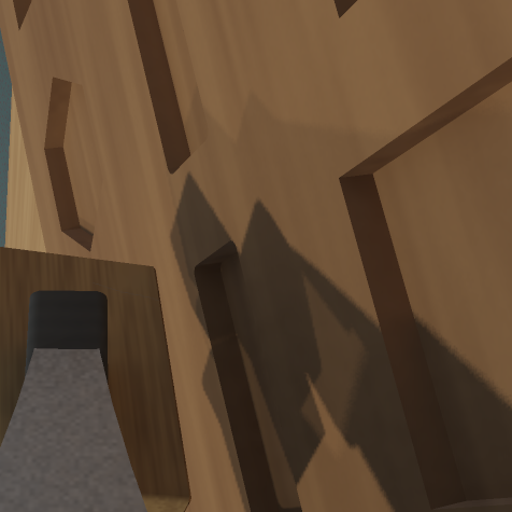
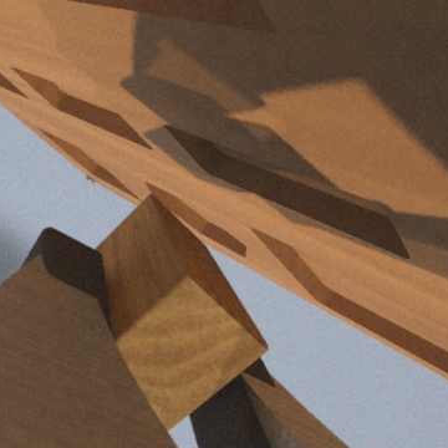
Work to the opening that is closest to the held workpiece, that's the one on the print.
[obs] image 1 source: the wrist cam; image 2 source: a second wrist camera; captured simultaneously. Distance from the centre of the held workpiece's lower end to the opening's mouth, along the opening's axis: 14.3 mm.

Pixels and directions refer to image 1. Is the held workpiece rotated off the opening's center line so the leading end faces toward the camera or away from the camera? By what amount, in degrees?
Toward, 3°
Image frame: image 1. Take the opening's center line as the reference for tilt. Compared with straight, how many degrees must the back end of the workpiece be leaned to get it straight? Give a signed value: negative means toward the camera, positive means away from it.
-3°
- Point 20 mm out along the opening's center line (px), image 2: x=189, y=300
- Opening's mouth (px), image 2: x=274, y=185
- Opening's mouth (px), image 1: x=245, y=388
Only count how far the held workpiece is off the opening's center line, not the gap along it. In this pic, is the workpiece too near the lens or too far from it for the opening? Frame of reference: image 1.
Too near
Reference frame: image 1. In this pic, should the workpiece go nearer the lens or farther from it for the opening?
Farther
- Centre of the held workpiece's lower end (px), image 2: x=200, y=256
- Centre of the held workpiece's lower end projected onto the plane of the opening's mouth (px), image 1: x=258, y=385
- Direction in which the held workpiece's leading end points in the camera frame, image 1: [0.97, 0.13, 0.20]
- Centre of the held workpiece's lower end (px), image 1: x=156, y=404
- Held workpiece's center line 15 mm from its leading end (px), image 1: x=38, y=392
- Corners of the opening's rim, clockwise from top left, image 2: x=160, y=122, x=382, y=205, x=412, y=261, x=206, y=172
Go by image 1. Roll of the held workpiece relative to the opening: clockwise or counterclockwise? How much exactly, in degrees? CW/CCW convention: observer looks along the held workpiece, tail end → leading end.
Counterclockwise, 30°
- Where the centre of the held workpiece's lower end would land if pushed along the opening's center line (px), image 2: x=263, y=170
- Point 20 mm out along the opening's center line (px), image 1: x=104, y=415
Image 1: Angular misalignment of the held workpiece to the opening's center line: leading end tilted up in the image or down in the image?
Down
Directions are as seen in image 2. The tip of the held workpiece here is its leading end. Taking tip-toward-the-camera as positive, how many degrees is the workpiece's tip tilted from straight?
11 degrees
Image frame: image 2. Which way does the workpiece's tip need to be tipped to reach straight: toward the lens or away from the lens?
Away from the lens, by 11°.
